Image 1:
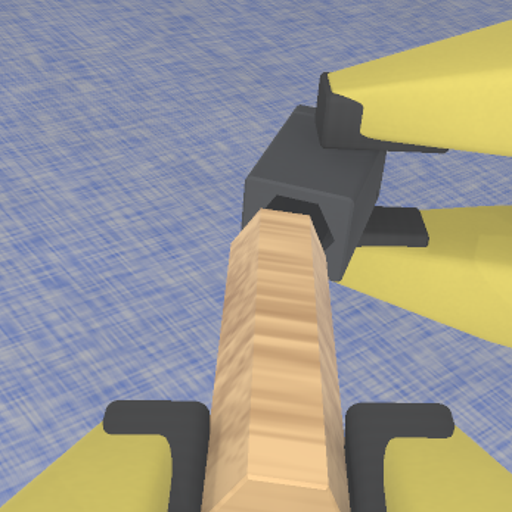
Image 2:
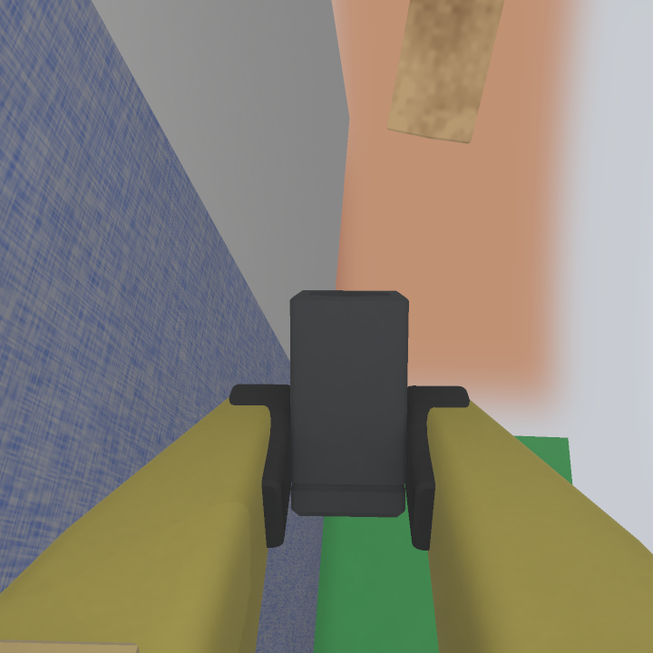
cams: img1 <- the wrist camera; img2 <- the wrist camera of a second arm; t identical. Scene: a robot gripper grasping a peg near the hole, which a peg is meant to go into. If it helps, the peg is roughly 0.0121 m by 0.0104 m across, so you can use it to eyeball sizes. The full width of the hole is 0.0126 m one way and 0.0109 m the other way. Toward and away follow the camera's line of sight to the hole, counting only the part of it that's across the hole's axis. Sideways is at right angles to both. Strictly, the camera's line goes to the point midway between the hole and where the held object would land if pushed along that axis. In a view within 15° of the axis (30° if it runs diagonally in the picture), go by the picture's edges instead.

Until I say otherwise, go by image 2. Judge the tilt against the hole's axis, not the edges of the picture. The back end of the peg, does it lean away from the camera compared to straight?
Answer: No
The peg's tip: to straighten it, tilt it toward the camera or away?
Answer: Toward, by 15°.
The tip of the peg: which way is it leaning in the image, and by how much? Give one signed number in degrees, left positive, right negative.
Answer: 10°
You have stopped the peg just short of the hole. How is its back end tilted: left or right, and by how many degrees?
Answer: Right, 10°
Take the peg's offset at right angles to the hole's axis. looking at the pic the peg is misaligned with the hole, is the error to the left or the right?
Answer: to the right
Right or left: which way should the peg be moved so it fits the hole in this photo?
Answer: left
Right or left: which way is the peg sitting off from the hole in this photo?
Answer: right
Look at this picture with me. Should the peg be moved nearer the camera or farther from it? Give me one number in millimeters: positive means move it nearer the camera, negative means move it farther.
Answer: -2.2 mm
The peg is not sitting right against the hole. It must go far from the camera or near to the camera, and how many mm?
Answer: Far from the camera, by 2.2 mm.
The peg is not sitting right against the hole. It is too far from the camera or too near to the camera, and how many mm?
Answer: Too near to the camera, by 2.2 mm.
